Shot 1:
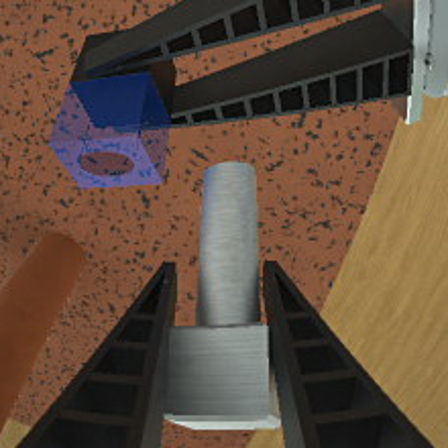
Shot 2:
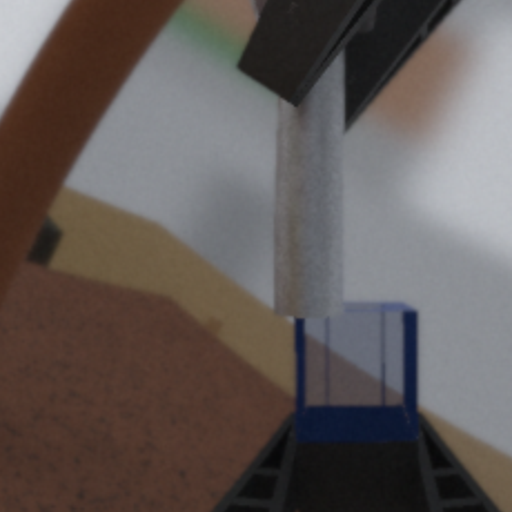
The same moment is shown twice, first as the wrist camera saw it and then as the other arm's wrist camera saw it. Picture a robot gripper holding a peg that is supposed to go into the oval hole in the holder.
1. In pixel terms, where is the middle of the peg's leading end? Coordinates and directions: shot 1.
(229, 172)

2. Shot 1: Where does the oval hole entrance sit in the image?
(105, 164)

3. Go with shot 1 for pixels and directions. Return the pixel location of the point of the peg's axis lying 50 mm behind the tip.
(227, 382)

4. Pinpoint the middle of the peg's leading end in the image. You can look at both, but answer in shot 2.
(308, 313)

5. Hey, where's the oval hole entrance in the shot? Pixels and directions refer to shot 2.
(354, 306)

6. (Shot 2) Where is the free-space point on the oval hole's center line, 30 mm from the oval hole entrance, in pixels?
(354, 140)

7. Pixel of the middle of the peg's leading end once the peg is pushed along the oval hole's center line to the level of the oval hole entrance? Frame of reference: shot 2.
(309, 323)

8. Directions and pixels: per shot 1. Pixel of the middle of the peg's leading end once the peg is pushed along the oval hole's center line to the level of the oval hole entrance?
(229, 168)

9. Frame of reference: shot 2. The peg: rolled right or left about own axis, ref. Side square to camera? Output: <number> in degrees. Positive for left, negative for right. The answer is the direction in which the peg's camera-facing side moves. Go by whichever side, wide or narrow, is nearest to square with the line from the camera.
3

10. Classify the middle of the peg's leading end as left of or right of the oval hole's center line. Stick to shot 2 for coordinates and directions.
left

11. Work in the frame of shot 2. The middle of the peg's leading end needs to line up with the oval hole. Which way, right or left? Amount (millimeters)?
right, 6.6 mm

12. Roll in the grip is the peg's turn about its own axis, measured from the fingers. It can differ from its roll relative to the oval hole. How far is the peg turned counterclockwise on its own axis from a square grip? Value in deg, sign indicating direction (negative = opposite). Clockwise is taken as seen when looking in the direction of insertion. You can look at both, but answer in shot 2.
13

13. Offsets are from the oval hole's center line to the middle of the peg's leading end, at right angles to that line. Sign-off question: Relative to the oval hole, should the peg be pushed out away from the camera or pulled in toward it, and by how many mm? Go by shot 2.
Out away from the camera, 29.3 mm

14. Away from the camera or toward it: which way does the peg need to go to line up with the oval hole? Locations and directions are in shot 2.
away
